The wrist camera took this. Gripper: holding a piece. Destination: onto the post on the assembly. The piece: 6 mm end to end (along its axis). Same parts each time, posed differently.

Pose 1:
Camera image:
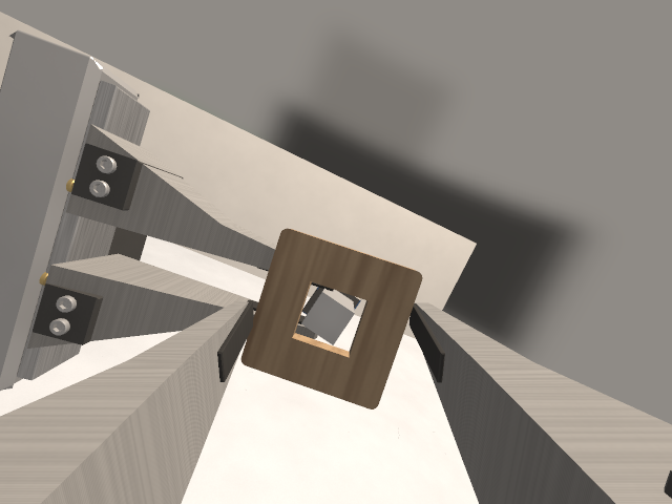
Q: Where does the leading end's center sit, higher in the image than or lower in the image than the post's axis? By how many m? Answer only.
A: 0.0015 m higher

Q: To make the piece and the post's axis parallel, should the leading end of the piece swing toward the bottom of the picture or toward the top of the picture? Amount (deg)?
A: 3 deg down

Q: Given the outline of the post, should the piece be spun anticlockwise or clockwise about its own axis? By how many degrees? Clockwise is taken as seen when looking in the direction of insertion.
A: 15 deg clockwise
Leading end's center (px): [330, 315]

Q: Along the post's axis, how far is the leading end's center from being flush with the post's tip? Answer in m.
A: Hard to tell when looking along the axis: about 0.0000 to 0.0040 m. A look from the side would settle it.

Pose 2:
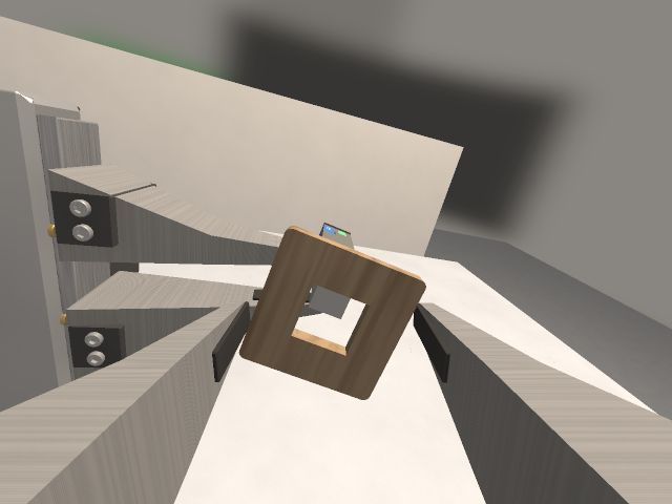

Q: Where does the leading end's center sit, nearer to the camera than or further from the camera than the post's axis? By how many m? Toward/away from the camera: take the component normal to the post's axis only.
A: 0.0009 m further

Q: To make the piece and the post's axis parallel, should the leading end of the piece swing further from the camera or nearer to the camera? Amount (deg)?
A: 0 deg

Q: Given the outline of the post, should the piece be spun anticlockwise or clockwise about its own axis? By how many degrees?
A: 0 deg
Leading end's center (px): [330, 313]
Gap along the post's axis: 0.0120 m

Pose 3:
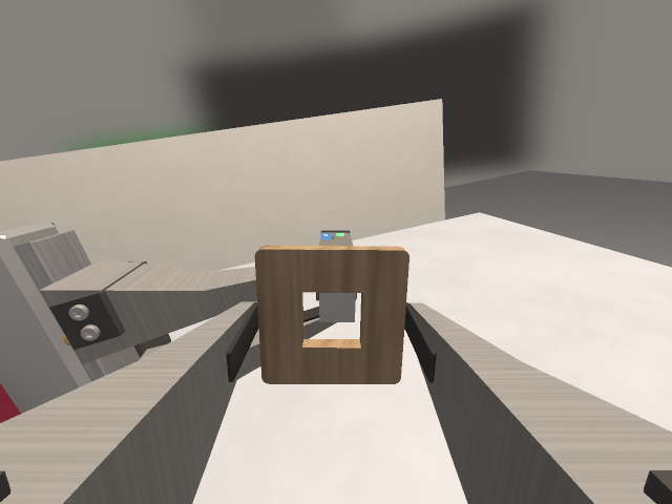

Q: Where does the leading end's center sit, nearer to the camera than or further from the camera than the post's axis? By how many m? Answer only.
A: 0.0016 m nearer

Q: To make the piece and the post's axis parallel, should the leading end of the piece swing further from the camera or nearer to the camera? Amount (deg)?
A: 0 deg

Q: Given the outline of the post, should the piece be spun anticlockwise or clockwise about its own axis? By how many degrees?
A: 0 deg
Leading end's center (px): [331, 313]
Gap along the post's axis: 0.0103 m

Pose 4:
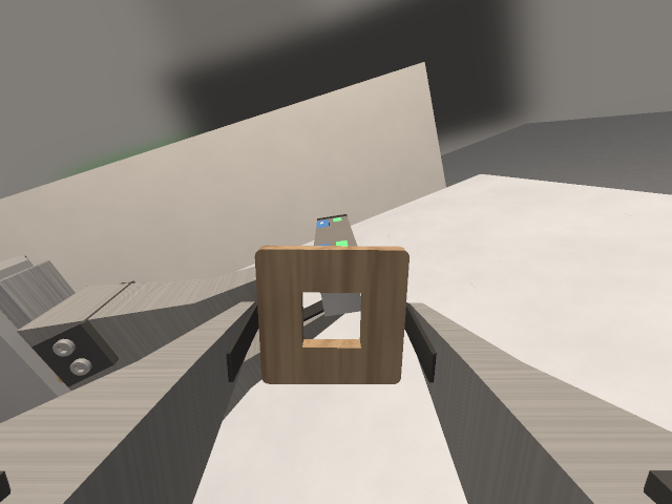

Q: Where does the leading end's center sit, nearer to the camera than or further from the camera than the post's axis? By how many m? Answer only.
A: 0.0058 m further

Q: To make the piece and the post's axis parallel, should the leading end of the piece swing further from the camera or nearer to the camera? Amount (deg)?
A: 2 deg nearer

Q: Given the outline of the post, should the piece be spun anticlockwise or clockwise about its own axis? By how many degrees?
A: 9 deg anticlockwise
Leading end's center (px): [331, 313]
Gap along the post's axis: 0.0016 m

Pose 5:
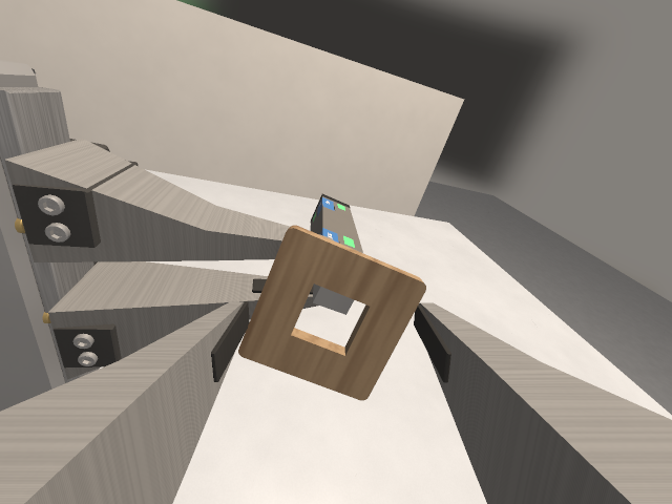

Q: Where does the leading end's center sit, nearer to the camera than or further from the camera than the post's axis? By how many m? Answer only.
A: 0.0036 m further

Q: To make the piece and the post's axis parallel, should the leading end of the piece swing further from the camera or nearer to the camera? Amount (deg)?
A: 9 deg nearer

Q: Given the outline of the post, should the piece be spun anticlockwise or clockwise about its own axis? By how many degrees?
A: 1 deg clockwise
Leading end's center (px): [330, 313]
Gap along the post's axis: 0.0069 m

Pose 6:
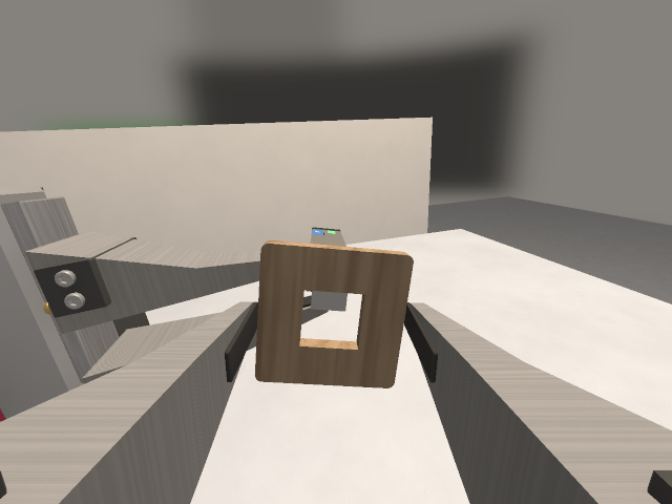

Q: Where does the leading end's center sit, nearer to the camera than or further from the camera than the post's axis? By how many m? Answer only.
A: 0.0029 m further

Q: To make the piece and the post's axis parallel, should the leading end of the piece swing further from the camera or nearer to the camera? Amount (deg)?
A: 0 deg

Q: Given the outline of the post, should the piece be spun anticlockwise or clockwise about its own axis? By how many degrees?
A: 0 deg
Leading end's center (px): [331, 313]
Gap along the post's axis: 0.0128 m

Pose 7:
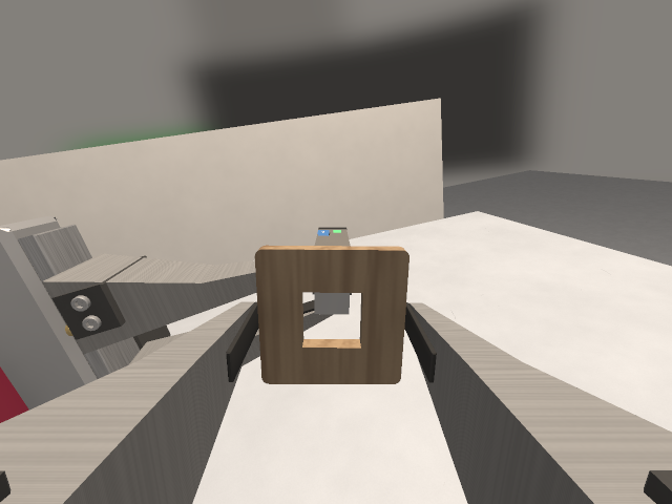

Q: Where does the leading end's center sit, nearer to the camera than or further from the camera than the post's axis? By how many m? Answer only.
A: 0.0000 m

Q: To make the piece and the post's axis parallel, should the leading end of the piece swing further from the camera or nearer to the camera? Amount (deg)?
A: 0 deg

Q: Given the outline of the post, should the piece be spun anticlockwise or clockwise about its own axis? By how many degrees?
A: 0 deg
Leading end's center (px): [331, 313]
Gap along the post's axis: 0.0141 m

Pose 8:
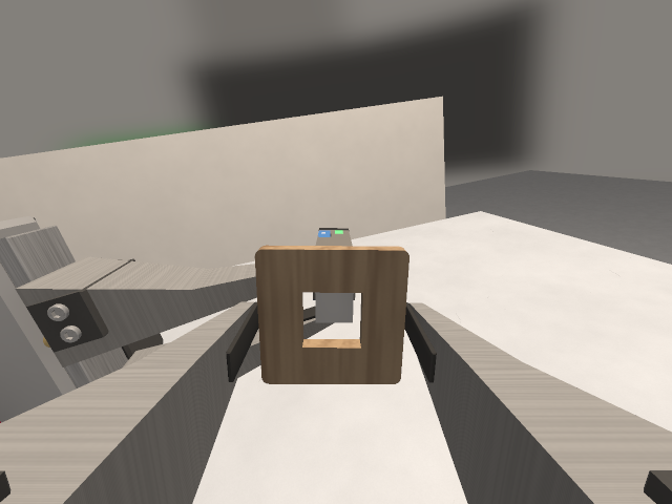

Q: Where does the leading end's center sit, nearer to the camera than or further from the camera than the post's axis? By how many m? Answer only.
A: 0.0013 m further

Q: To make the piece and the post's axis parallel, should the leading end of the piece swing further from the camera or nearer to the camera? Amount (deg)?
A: 0 deg

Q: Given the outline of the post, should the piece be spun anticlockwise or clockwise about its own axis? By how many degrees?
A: 0 deg
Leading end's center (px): [331, 313]
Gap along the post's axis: 0.0042 m
